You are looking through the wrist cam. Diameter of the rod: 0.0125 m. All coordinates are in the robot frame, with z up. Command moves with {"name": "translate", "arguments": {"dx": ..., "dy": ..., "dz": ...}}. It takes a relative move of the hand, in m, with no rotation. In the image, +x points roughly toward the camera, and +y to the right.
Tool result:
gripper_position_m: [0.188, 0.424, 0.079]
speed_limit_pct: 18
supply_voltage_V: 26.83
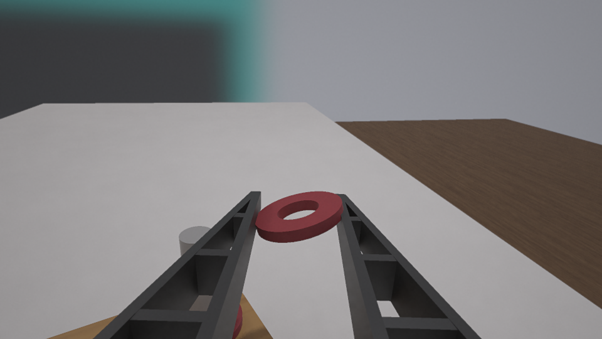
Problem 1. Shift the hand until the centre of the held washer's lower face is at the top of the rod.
{"name": "translate", "arguments": {"dx": -0.003, "dy": -0.038, "dz": -0.009}}
